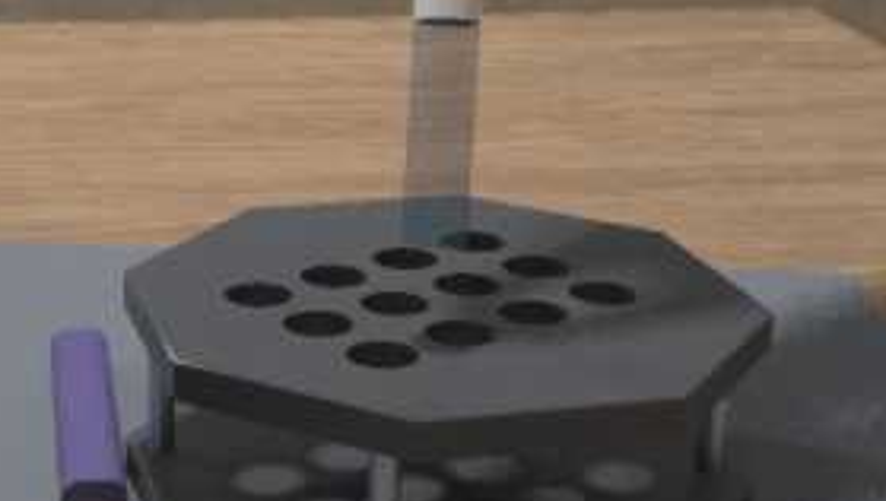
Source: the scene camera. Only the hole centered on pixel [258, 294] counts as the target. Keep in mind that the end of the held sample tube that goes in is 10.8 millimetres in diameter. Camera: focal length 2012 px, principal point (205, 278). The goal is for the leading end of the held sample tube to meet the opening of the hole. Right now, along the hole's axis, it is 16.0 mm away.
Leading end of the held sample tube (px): (433, 245)
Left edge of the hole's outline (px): (224, 293)
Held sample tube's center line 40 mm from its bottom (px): (447, 5)
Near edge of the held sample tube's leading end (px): (435, 244)
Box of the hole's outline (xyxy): [224, 282, 293, 307]
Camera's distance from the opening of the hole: 35.8 cm
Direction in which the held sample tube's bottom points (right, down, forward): [-0.06, 1.00, -0.01]
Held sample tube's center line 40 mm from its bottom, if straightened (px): (444, 8)
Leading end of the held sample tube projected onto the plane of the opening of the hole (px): (429, 334)

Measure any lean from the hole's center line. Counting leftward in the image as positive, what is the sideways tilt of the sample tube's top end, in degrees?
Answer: -2°

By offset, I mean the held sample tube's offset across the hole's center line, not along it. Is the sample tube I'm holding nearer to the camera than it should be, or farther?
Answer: It's nearer than it should be.

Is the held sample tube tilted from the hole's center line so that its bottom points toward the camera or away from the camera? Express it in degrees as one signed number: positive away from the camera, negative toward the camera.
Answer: -21

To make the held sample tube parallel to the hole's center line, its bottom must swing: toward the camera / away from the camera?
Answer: Away
